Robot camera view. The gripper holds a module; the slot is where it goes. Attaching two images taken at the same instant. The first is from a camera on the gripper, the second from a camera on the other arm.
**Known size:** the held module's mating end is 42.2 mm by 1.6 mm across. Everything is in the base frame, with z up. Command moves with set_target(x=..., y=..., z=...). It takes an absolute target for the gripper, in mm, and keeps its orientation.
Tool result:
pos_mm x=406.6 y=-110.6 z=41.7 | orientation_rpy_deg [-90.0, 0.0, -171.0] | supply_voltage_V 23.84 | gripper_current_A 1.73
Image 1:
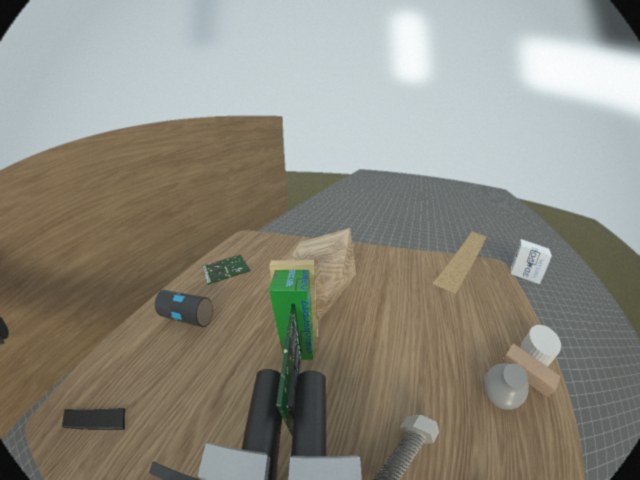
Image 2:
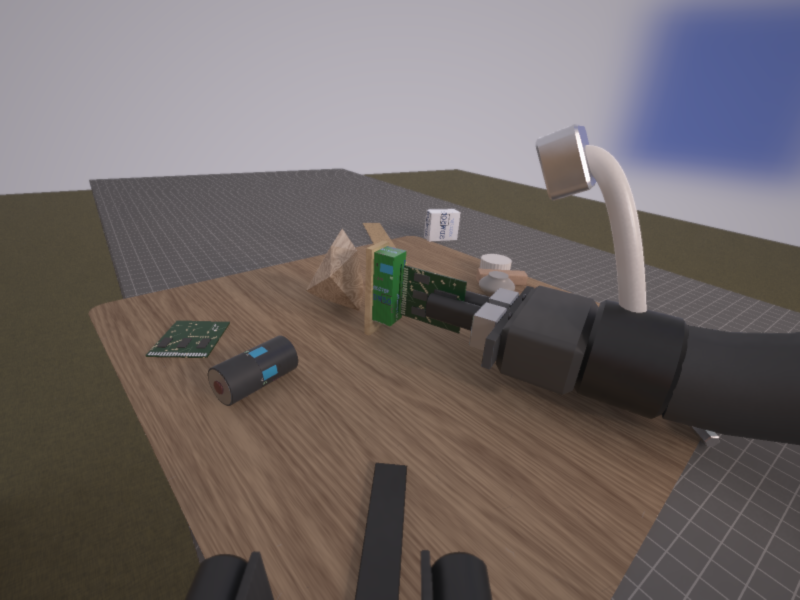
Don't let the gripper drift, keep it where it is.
set_target(x=406.6, y=-110.6, z=41.7)
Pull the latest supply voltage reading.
23.84 V
